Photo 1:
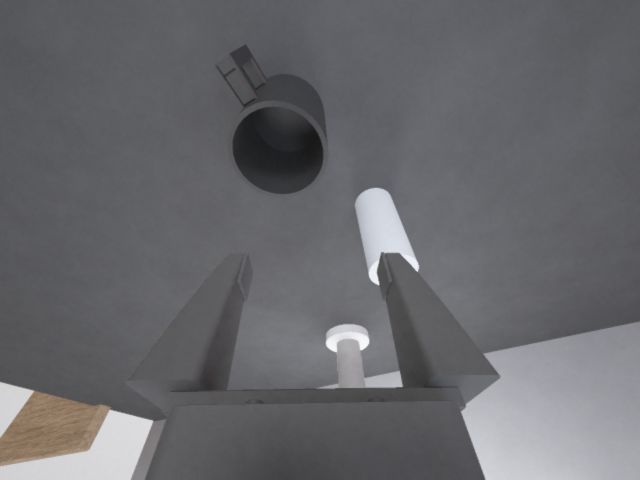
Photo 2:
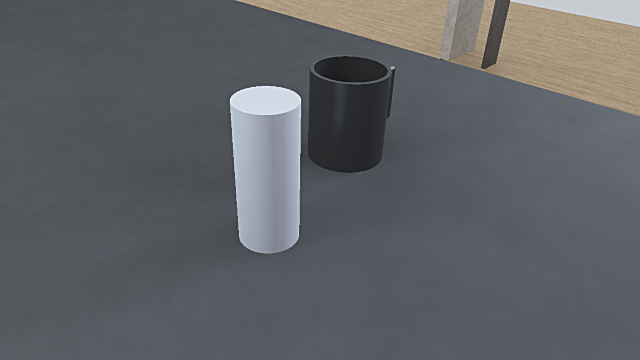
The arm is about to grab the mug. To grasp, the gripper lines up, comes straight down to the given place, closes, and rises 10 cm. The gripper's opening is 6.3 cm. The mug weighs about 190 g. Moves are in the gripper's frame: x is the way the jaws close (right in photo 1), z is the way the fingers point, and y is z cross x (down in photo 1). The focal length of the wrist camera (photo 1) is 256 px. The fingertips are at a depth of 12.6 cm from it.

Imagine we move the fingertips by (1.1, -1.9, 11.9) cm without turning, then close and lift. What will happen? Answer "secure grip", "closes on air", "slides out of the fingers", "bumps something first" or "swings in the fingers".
secure grip

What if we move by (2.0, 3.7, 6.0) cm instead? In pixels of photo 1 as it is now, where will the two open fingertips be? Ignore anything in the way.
(300, 237) and (382, 236)

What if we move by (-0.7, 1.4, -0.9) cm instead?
(239, 295) and (364, 294)

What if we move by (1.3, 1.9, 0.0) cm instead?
(281, 286) and (396, 285)

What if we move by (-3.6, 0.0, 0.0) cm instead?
(176, 263) and (305, 262)

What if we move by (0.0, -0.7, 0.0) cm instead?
(248, 253) and (380, 252)

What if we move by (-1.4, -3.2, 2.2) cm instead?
(217, 181) and (350, 181)

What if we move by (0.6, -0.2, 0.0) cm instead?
(261, 259) and (390, 258)

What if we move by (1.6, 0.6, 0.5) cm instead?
(284, 262) and (404, 262)
